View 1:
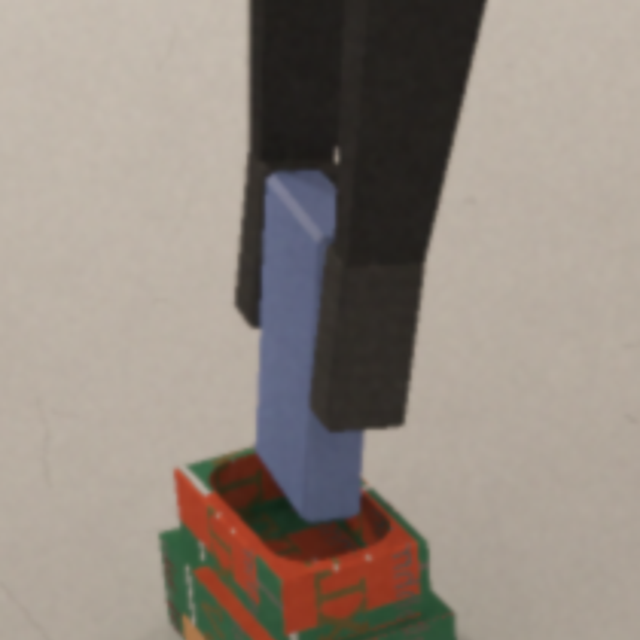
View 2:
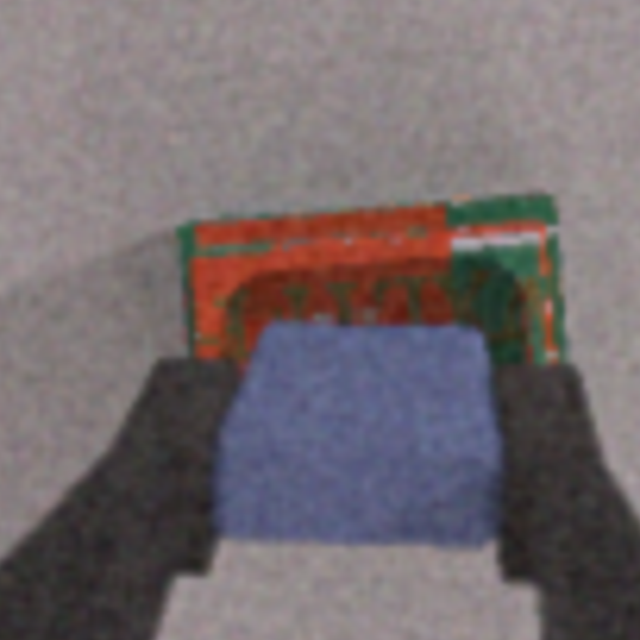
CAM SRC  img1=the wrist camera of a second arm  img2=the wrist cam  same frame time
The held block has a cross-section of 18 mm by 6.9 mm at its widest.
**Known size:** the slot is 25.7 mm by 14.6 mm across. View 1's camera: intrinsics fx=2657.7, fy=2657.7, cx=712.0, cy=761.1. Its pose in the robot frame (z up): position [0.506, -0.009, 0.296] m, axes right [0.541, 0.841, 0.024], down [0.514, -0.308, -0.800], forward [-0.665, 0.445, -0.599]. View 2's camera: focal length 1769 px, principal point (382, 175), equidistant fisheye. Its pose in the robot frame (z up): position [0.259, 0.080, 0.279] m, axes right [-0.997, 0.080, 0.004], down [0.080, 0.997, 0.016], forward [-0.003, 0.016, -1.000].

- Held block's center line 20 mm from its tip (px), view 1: (314, 327)
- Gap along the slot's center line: 2 mm
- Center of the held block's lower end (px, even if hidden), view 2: (371, 365)
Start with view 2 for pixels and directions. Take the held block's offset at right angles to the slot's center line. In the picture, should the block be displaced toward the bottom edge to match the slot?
No
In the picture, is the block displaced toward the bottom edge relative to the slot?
Yes
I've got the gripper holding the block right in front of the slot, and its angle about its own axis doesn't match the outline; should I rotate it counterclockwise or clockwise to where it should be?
Rotate it 6° counterclockwise.
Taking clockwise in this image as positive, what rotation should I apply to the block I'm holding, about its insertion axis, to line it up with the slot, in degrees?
-6°
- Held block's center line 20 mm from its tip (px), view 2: (363, 432)
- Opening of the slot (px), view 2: (376, 350)
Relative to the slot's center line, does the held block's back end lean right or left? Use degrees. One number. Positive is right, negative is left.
-1
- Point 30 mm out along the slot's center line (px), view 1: (279, 265)
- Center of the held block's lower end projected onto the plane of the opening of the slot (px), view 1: (307, 501)
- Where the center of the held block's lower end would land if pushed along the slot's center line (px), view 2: (371, 361)
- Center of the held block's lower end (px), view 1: (306, 485)
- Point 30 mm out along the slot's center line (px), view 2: (376, 402)
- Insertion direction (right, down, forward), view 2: [0.00, -0.02, 1.00]
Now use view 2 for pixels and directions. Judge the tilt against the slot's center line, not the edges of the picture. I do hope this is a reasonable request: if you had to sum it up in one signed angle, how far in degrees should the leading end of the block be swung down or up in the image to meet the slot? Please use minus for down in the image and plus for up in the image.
-7°
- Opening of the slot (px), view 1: (298, 502)
